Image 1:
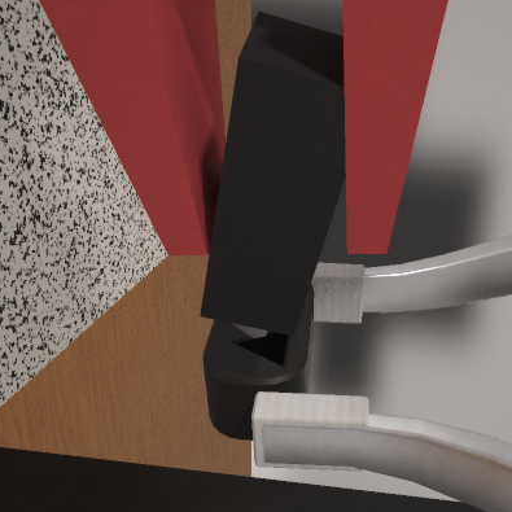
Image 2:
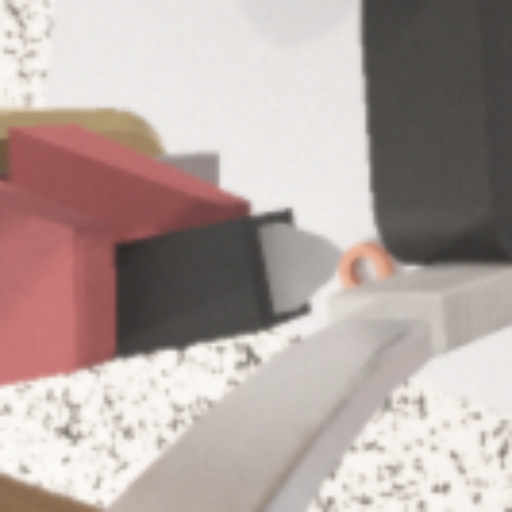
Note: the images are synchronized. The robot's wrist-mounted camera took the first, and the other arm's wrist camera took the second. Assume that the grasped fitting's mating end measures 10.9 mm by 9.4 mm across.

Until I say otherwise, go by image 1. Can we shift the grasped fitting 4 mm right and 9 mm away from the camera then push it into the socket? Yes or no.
No. Swing the grasped fitting's tail end 11 deg left and 10 deg away from the camera, pivoting on its tip. Then make that move, and guide it straight in.
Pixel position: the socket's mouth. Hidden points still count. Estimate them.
(269,343)
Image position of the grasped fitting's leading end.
(247,325)
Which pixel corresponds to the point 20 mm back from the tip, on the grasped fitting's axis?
(268,235)
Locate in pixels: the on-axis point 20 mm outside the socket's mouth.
(266,256)
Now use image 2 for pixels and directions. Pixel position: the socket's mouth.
(402,177)
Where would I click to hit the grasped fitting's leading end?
(335,255)
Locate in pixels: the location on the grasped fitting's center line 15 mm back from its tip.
(225,277)
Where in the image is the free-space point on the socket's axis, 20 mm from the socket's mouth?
(266,184)
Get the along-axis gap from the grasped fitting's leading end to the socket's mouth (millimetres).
12
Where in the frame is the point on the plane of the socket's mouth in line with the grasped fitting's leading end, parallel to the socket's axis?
(417,253)
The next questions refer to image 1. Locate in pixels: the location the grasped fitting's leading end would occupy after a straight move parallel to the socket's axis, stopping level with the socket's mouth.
(250,377)
